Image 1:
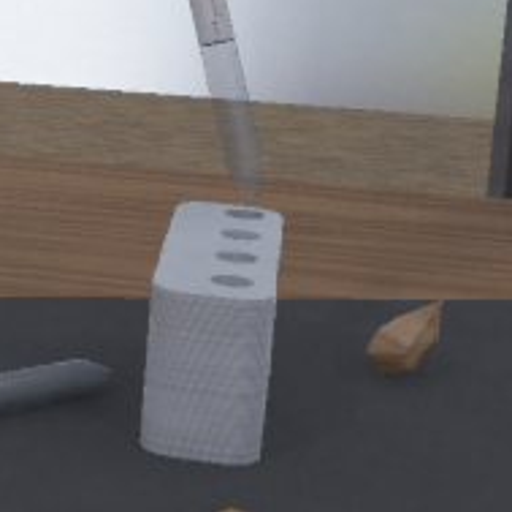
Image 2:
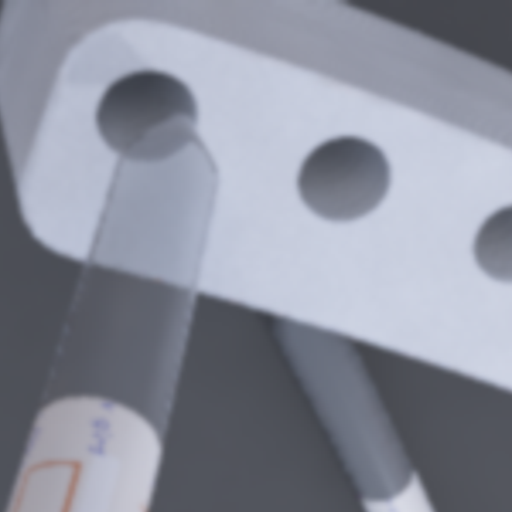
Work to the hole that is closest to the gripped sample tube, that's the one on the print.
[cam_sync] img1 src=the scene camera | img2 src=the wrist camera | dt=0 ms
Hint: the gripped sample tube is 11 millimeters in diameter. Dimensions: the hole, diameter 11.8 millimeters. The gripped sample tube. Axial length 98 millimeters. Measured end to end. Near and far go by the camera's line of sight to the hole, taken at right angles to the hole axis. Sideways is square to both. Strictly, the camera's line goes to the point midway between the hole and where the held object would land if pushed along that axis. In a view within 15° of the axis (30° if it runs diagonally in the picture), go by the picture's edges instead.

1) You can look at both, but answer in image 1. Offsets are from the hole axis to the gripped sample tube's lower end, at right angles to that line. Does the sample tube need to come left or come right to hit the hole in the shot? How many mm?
Left, 2.0 mm
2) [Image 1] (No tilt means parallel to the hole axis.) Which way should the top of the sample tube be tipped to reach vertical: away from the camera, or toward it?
toward
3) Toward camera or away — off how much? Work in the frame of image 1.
2.3 mm toward the camera.
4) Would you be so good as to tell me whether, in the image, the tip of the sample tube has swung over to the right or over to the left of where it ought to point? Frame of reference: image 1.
It has swung 17° over to the right.
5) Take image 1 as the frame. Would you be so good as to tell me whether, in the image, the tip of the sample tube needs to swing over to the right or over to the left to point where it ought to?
It needs to swing 17° over to the left.
